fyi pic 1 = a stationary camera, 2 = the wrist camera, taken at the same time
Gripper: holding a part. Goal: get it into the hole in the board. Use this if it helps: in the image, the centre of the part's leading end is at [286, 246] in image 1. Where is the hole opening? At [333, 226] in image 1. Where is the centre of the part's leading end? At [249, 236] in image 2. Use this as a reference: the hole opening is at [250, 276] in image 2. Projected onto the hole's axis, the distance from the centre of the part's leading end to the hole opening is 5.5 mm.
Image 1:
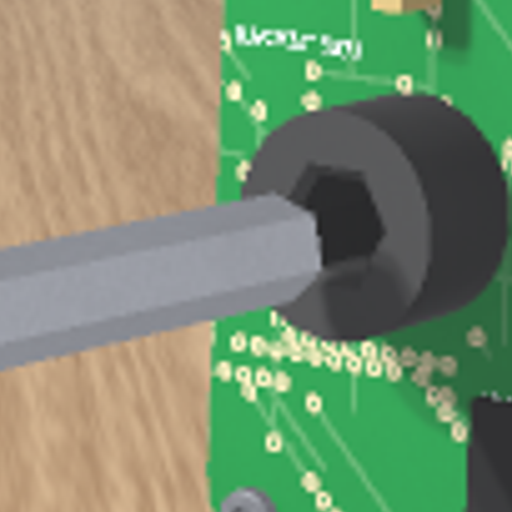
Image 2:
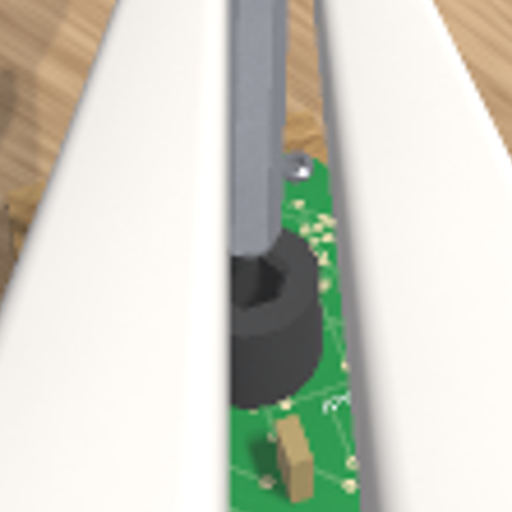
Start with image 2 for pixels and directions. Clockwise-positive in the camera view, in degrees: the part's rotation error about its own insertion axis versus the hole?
15°
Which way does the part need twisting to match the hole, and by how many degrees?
Counterclockwise, 15°
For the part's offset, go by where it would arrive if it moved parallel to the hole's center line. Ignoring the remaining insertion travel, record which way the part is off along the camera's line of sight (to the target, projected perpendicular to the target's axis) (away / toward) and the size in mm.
Away, 0.7 mm
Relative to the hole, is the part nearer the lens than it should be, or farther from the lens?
Farther
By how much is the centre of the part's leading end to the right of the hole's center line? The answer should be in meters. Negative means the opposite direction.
+0.0001
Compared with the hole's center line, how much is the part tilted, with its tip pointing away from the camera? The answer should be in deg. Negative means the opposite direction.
-1
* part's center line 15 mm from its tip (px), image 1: [152, 276]
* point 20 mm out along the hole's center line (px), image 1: [171, 269]
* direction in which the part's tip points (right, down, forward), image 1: [0.54, -0.03, 0.84]
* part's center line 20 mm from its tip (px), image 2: [252, 99]
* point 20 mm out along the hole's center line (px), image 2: [243, 143]
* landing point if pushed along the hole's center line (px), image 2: [251, 272]
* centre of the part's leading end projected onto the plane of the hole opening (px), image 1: [330, 235]
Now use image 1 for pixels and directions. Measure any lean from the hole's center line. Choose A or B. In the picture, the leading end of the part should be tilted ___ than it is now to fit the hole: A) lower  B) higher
B
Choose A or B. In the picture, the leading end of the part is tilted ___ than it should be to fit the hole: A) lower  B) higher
A
